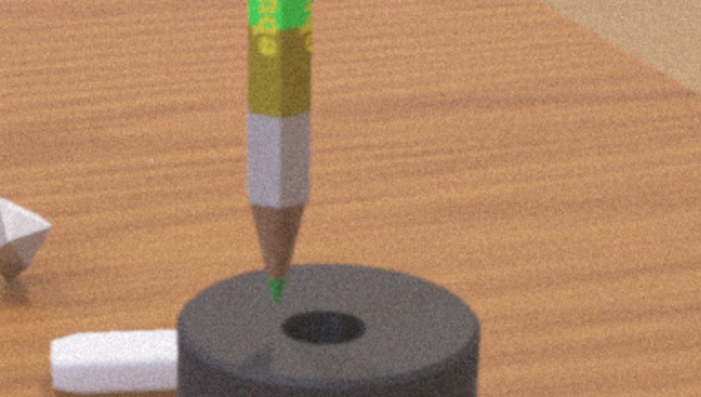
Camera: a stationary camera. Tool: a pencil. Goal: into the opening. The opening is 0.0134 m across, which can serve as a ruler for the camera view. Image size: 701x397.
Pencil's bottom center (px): [276, 301]
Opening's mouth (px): [323, 327]
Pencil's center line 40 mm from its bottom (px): [279, 47]
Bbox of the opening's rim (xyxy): [280, 310, 366, 345]
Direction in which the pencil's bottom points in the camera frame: [0.00, 0.91, 0.41]
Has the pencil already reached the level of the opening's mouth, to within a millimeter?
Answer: No
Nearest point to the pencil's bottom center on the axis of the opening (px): [324, 294]
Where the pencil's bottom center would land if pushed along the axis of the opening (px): [276, 334]
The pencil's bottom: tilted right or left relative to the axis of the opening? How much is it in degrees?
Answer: Left, 0.2 degrees
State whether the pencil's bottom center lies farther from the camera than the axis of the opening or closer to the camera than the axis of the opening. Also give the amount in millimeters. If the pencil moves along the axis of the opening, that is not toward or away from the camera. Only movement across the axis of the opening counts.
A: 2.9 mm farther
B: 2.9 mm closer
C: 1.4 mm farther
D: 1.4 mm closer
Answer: B
